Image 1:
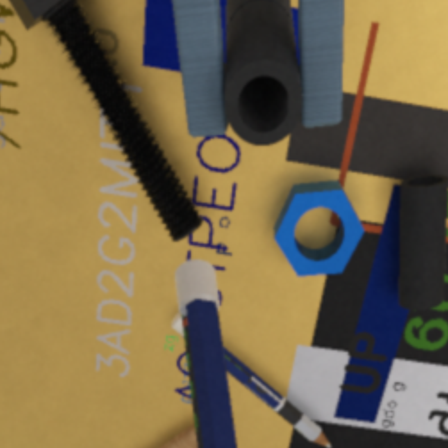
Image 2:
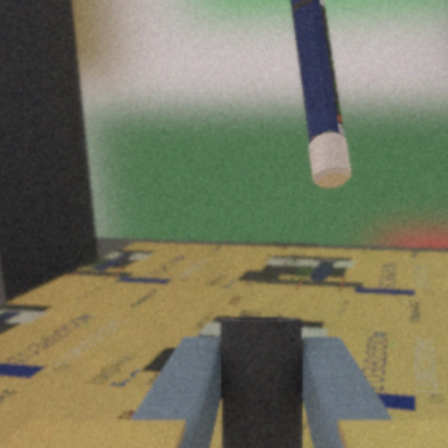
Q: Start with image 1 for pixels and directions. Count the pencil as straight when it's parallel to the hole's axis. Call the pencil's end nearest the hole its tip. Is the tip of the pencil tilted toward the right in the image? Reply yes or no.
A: no
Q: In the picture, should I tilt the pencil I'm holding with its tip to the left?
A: No
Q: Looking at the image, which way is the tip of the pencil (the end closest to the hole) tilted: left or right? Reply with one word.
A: left
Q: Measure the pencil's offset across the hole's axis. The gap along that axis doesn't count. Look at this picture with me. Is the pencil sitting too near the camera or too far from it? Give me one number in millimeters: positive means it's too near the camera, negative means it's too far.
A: -19.7 mm
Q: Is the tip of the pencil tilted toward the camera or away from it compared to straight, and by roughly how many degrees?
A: Toward the camera, 18.7°
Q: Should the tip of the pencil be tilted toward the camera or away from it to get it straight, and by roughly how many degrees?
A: Away from the camera, 18.7°
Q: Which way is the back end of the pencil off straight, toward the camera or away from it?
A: Away from the camera, by 18.7°.
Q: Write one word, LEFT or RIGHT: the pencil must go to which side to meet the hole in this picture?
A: RIGHT
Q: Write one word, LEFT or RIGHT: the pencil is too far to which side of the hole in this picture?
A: LEFT
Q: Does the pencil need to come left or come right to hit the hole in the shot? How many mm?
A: Right, 14.6 mm
